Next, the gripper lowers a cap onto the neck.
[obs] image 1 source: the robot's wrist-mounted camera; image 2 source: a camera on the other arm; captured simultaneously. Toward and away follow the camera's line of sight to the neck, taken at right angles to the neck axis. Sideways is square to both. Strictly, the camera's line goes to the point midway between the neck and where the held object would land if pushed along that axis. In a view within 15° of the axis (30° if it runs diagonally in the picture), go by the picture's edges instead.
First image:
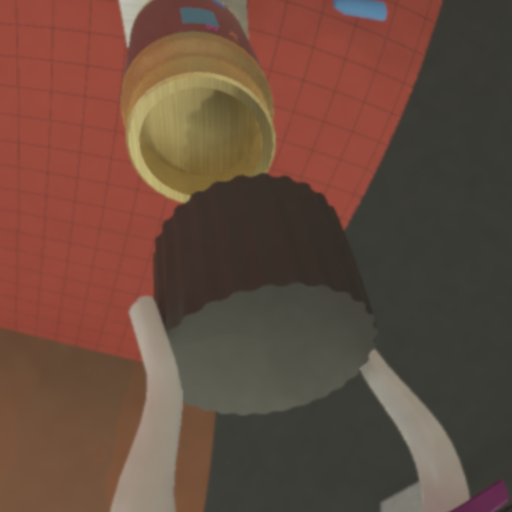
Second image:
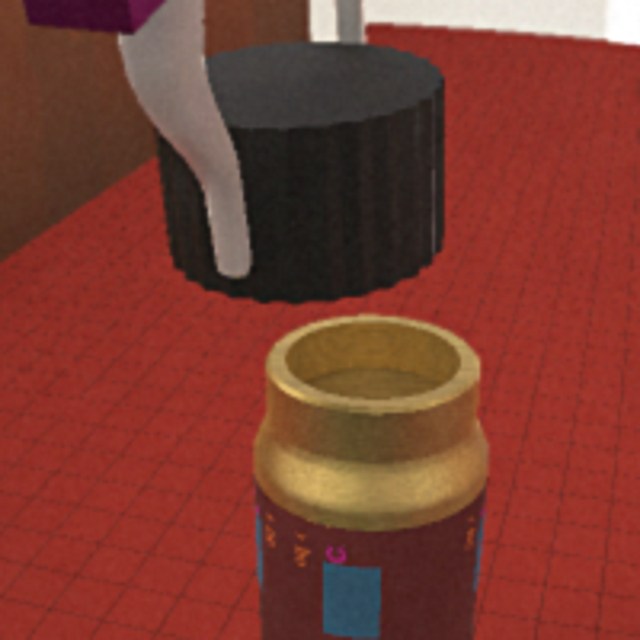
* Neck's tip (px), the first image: (201, 145)
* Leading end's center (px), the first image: (249, 255)
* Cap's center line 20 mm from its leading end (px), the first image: (261, 318)
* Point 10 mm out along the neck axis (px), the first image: (202, 164)
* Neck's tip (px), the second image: (373, 357)
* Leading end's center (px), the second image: (306, 238)
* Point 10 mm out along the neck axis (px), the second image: (373, 314)
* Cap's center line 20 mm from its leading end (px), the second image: (300, 140)
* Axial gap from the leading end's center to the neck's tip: 31 mm
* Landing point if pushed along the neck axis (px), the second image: (308, 384)
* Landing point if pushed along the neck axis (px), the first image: (240, 184)
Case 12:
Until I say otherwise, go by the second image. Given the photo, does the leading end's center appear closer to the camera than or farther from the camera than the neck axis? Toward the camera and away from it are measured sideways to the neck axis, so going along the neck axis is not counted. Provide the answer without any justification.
Closer
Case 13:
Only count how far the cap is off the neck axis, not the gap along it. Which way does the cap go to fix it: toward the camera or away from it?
Away from the camera, 12 mm.
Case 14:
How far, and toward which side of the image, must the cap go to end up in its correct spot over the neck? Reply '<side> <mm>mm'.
right 13mm
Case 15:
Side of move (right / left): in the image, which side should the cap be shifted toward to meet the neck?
Right
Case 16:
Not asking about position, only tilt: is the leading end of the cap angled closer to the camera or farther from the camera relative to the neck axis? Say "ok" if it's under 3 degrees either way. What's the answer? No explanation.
Farther
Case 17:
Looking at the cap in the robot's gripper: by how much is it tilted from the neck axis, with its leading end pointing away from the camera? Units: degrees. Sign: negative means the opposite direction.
+6
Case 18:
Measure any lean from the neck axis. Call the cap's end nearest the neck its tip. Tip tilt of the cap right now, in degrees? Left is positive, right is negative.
-2°
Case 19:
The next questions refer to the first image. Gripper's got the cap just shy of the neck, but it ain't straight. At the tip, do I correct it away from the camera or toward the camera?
Away
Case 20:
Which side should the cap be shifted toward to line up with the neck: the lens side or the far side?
the lens side
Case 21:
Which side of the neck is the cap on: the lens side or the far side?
the far side
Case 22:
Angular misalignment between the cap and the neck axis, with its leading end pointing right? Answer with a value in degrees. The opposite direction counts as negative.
-5
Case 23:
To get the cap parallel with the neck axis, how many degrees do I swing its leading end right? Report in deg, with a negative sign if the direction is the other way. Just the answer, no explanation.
+5
